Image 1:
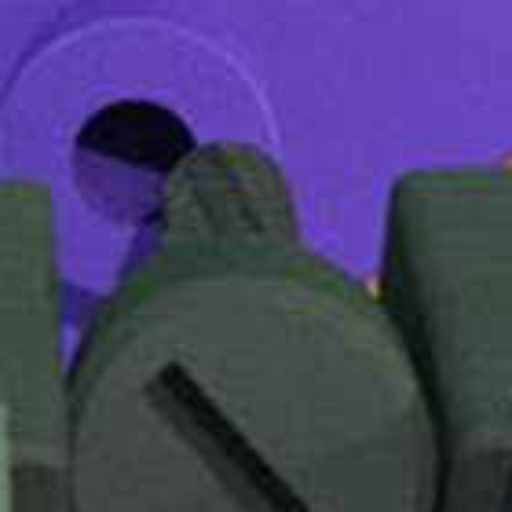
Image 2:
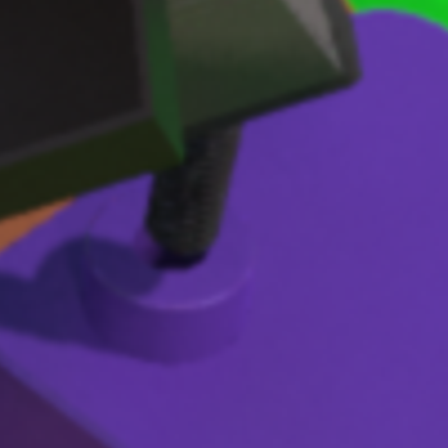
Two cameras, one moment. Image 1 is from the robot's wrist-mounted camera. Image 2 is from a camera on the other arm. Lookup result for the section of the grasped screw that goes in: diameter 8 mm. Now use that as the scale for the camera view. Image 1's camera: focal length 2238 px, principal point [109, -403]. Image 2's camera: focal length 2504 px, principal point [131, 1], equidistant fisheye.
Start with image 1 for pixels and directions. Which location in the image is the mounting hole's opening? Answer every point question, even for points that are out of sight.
[135, 162]
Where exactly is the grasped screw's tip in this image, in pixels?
[227, 203]
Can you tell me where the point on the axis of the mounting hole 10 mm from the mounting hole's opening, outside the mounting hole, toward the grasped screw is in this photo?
[132, 214]
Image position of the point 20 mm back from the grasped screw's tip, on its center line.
[233, 296]
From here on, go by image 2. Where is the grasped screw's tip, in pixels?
[181, 228]
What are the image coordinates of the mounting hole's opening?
[171, 244]
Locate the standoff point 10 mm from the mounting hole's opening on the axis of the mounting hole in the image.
[177, 176]
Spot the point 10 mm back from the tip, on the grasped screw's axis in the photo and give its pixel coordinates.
[196, 157]
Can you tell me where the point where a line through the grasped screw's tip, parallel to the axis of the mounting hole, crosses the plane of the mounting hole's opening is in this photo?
[176, 282]
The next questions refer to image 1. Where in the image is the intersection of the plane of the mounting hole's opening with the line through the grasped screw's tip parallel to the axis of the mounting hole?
[224, 162]
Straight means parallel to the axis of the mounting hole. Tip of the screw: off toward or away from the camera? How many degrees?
Away, 5°
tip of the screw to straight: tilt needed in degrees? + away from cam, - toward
-5°
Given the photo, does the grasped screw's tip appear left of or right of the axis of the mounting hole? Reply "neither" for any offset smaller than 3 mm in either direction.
right
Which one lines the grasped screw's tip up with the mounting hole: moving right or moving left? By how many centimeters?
0.57 cm left
